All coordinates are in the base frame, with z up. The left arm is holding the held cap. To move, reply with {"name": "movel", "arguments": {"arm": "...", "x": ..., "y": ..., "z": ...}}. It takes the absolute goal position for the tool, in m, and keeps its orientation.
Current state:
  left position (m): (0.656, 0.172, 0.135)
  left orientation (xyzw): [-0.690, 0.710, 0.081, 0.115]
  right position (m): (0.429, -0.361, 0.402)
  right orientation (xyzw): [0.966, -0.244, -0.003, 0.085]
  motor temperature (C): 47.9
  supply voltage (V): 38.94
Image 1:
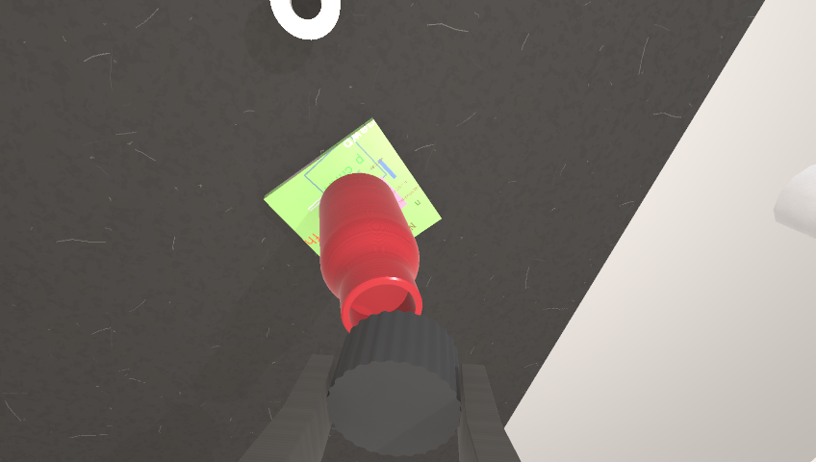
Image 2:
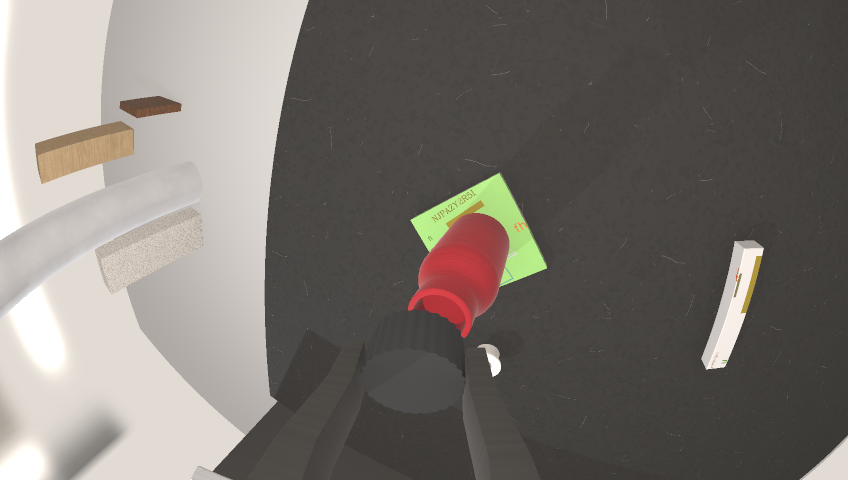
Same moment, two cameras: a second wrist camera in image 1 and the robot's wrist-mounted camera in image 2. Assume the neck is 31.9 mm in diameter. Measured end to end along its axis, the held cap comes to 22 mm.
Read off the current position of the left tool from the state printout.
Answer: (0.656, 0.172, 0.135)
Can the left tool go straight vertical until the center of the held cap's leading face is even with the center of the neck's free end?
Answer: {"name": "movel", "arguments": {"arm": "left", "x": 0.656, "y": 0.172, "z": 0.112}}
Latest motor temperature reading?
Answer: 47.9 C
